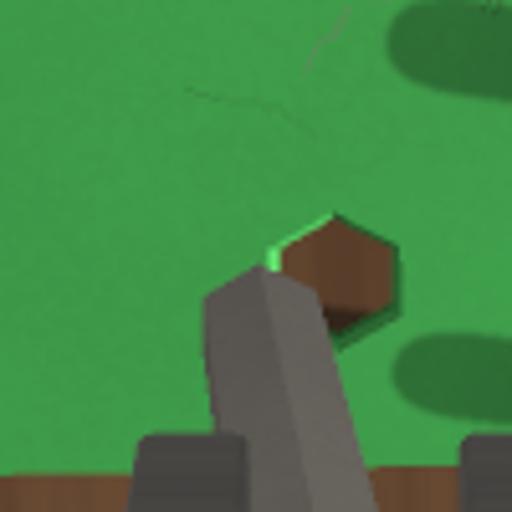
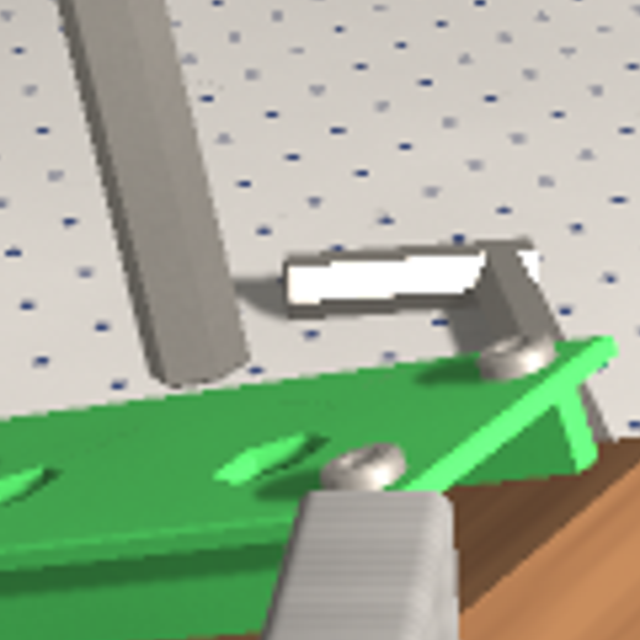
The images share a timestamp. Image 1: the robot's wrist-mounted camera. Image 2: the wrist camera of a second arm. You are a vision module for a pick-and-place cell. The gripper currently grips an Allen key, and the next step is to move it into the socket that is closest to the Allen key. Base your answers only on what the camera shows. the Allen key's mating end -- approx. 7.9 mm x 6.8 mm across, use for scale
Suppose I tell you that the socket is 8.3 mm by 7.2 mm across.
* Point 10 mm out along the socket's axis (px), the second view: [230, 337]
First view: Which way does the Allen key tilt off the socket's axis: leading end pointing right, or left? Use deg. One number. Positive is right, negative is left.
-7
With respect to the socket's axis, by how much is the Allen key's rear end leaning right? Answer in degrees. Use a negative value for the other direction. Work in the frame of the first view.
7
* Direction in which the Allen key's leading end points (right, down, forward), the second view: [0.18, 0.95, 0.25]
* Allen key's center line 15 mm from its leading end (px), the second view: [156, 188]
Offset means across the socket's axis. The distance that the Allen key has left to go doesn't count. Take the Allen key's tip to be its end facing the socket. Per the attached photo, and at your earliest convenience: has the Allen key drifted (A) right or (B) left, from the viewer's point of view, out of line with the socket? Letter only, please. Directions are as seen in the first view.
B
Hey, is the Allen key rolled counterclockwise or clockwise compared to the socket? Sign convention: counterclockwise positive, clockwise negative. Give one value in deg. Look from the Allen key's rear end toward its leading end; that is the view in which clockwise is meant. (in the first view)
-1
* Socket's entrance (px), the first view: [335, 283]
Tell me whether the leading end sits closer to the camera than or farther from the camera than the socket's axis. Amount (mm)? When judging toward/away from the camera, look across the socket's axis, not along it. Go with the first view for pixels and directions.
0.2 mm closer
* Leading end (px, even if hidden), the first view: [259, 322]
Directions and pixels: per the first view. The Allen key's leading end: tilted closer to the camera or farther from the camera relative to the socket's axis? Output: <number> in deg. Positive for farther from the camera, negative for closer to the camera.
1
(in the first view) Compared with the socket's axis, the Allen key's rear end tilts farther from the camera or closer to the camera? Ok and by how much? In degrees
1° closer
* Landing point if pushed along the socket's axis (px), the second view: [231, 460]
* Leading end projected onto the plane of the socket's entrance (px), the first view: [263, 276]
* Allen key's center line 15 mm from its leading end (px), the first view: [281, 428]
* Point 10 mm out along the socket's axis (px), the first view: [333, 346]
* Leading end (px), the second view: [201, 372]
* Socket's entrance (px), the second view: [272, 457]
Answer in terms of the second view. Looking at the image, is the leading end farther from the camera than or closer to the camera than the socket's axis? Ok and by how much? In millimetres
3.4 mm farther
